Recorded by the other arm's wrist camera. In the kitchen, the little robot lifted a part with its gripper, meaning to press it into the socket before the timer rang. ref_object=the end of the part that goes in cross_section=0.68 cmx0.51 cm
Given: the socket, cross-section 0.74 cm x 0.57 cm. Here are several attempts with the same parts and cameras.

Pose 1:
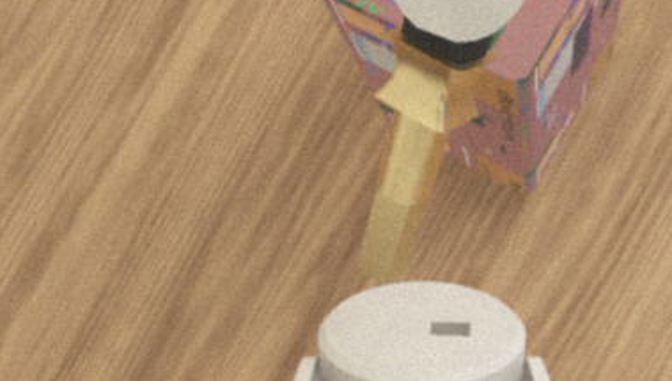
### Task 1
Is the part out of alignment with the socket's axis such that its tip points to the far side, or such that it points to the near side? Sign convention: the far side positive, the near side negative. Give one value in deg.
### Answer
13
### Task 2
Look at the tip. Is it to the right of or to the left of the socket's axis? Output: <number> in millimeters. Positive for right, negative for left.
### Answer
-12.9
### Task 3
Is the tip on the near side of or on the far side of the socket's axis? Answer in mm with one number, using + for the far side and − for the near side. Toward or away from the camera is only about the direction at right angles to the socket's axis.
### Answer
0.6
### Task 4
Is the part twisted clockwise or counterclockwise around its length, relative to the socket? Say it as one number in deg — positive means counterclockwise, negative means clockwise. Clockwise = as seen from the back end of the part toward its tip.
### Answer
-29
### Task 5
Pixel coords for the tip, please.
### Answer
(379, 271)

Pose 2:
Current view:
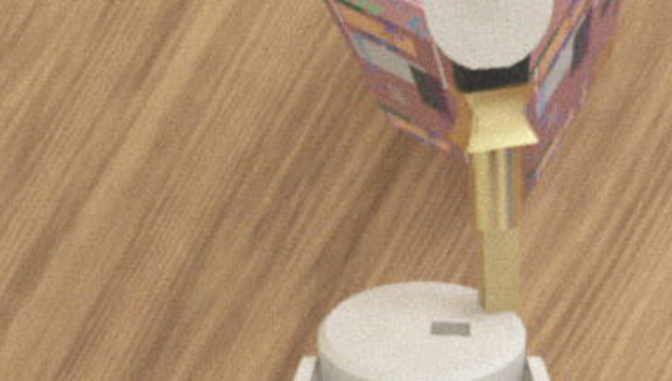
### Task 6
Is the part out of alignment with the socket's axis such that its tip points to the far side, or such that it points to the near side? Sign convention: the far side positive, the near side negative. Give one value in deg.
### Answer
1
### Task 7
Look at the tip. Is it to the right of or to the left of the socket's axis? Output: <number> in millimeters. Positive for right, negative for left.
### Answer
9.3
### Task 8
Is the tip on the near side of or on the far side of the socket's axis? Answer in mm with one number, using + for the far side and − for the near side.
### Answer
7.2
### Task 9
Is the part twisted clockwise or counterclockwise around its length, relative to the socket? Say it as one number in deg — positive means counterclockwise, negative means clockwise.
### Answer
18
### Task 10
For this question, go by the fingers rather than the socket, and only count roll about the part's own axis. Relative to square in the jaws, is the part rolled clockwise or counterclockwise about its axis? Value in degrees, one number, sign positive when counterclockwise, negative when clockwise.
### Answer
18
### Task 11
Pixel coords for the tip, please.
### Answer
(499, 306)

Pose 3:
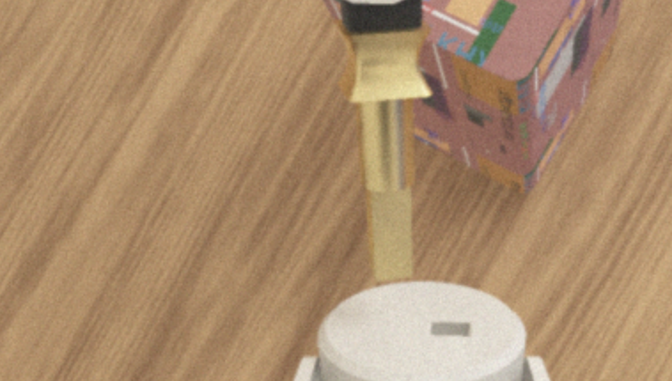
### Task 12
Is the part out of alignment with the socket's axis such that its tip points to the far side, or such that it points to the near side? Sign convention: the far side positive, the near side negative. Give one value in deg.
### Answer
4
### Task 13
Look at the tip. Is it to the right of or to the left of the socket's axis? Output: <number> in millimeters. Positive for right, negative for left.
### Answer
-10.9
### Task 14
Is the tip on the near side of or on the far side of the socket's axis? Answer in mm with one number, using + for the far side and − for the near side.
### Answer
1.0
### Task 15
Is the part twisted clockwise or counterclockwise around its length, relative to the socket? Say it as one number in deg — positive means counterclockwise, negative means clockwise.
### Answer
19
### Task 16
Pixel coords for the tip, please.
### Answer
(391, 272)

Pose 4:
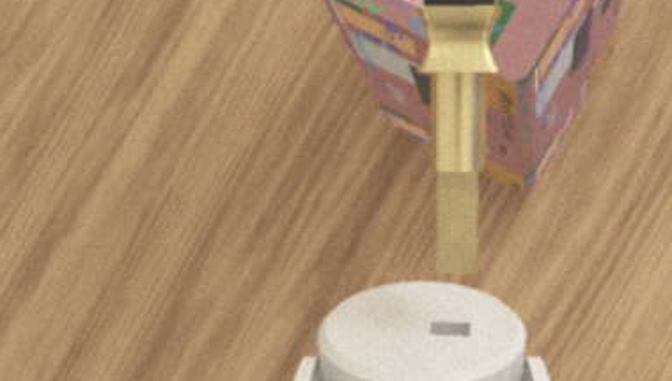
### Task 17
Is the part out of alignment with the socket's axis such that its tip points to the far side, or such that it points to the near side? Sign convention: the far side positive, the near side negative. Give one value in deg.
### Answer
-11
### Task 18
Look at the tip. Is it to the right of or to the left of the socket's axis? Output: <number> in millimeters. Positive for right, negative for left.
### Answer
1.1
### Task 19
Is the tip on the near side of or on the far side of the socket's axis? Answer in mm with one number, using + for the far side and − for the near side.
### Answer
-1.7
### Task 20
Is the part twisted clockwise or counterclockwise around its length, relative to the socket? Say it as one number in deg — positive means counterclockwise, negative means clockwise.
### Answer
0
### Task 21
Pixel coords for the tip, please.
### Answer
(456, 270)

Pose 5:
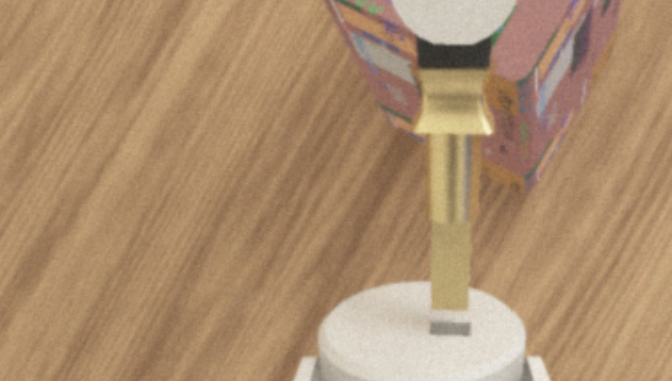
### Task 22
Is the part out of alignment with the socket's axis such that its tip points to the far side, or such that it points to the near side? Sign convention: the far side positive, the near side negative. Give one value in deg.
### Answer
0
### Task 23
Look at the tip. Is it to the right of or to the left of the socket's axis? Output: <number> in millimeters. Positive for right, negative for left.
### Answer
0.0
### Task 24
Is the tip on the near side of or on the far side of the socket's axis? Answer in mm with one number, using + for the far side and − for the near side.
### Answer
0.0
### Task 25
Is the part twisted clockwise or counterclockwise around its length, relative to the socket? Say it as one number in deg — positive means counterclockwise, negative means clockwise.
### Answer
0
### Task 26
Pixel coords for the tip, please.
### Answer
(450, 304)

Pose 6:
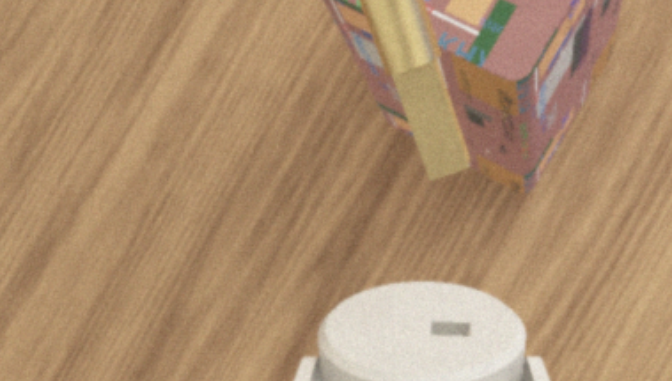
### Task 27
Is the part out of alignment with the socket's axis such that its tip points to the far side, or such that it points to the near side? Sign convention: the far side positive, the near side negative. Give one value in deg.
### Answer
-1
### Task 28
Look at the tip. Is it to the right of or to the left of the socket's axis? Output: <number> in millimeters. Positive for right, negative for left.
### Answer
-0.3
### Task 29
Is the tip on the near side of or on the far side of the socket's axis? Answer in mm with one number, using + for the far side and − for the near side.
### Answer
-1.4
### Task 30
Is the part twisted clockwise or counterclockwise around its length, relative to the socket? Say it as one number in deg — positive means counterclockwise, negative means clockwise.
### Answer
-1
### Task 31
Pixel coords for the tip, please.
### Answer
(450, 170)

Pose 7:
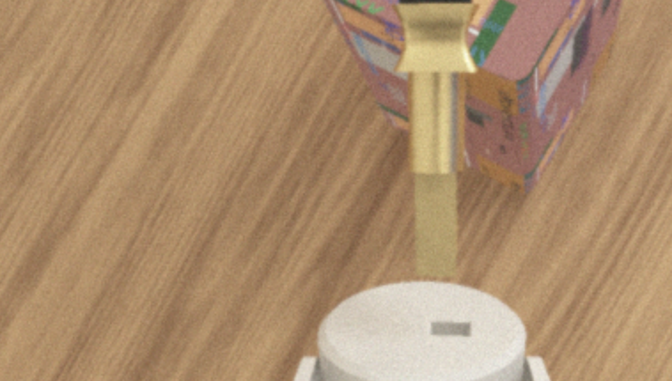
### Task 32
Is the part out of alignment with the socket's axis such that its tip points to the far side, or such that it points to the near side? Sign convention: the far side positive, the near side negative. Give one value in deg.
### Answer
-9
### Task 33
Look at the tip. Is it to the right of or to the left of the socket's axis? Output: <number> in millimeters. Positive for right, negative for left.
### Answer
-2.6
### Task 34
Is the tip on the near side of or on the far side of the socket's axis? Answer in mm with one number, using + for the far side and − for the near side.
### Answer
-4.0
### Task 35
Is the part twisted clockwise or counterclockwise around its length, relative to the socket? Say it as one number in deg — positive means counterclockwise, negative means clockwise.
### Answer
1
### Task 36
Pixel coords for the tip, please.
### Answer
(436, 272)

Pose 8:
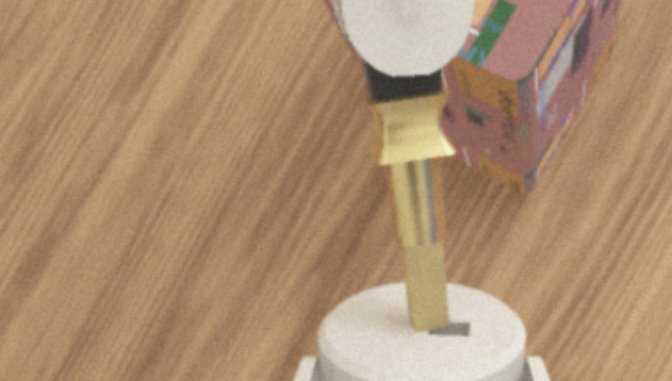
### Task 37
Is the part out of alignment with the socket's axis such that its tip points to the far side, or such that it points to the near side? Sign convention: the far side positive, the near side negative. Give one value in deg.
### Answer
0
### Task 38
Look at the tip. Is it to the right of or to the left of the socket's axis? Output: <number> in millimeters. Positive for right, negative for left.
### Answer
-3.8
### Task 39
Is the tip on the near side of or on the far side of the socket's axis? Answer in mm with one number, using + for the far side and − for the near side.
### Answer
0.3
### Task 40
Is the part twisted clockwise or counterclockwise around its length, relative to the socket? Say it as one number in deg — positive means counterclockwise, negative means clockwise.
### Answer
16
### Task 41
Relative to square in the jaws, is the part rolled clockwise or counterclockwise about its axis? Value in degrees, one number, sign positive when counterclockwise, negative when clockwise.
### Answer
0
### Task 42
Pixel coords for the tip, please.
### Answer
(429, 324)
